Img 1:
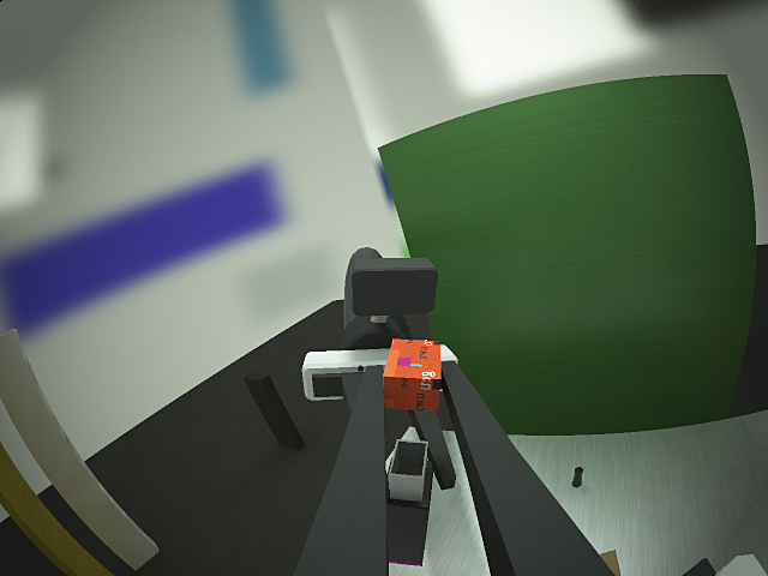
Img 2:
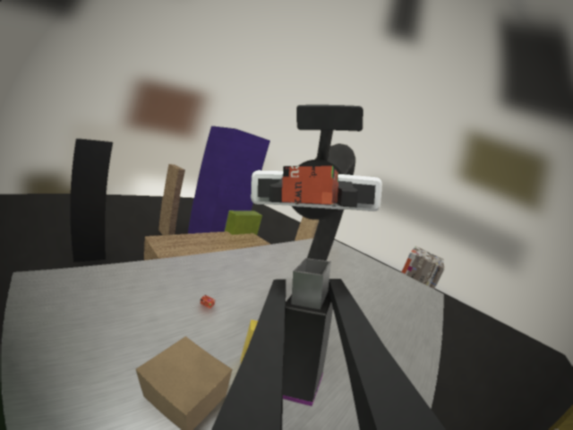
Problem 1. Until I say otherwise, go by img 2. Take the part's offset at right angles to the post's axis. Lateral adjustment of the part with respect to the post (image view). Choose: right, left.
Right
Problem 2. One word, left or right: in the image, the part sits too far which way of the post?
left
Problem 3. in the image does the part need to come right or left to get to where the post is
right
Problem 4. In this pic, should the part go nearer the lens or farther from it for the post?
Farther
